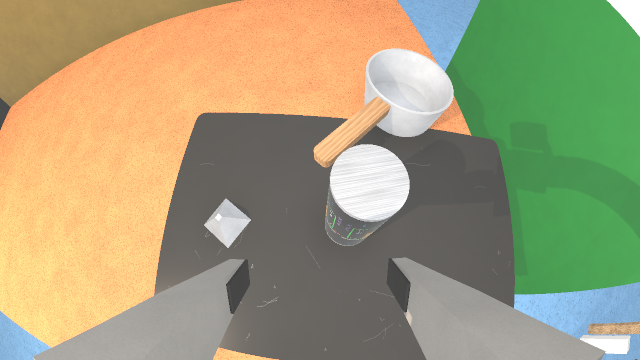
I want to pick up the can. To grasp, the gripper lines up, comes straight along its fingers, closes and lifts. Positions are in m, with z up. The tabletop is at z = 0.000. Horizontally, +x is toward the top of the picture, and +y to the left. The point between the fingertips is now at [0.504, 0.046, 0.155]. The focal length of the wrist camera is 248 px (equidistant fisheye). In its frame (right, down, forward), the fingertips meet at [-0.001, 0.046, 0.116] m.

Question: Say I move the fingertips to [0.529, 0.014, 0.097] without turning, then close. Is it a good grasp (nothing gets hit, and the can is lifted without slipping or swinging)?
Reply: No
